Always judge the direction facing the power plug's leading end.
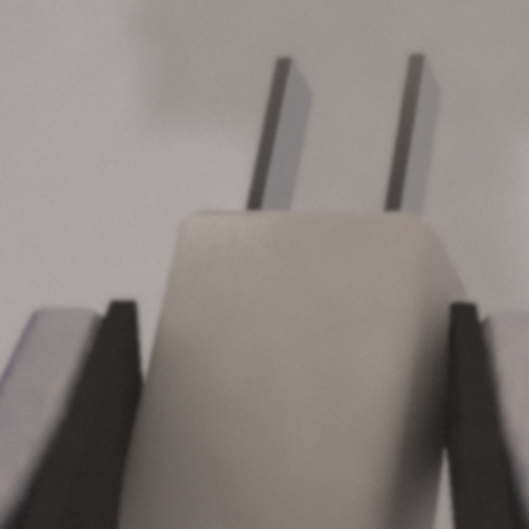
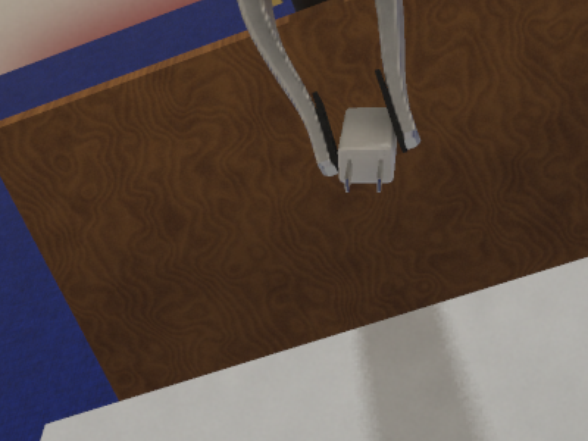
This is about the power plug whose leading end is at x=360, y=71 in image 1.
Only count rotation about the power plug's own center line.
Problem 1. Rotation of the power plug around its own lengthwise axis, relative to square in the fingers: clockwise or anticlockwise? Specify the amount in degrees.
clockwise, 17 degrees
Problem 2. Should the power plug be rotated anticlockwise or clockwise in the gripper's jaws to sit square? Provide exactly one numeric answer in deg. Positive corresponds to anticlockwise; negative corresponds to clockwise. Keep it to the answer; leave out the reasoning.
17
